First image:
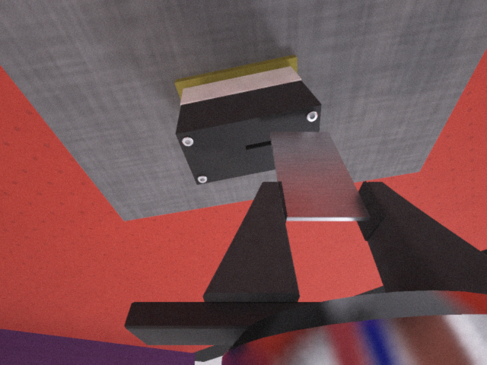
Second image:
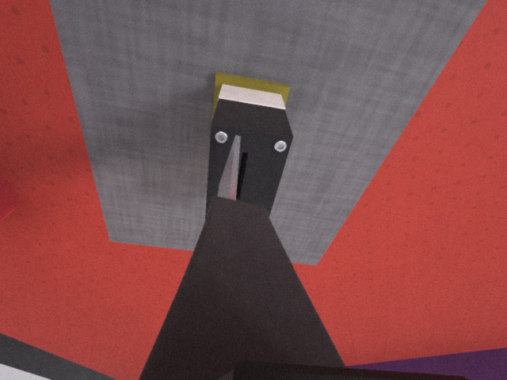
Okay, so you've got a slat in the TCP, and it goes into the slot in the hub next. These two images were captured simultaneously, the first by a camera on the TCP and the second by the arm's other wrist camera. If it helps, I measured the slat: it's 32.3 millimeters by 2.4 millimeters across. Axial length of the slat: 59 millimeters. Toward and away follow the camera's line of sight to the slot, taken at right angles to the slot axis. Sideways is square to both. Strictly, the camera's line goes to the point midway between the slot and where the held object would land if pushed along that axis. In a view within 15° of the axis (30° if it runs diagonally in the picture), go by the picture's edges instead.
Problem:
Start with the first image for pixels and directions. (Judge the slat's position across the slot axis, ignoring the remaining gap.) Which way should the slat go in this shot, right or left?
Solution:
It should go left.
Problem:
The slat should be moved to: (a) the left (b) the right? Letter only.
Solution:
a
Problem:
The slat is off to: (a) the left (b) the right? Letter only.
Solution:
b
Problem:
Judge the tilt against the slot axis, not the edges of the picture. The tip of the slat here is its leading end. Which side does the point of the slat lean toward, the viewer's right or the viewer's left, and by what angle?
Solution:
The viewer's right, 6.4°
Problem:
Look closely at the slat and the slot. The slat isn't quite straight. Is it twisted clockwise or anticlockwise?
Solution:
clockwise
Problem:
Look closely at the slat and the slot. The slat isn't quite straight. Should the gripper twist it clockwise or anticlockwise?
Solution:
anticlockwise
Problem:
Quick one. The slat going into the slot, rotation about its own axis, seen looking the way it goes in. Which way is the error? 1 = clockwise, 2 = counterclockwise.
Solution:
1
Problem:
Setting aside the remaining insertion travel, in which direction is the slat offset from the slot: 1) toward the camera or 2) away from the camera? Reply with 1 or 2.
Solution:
1
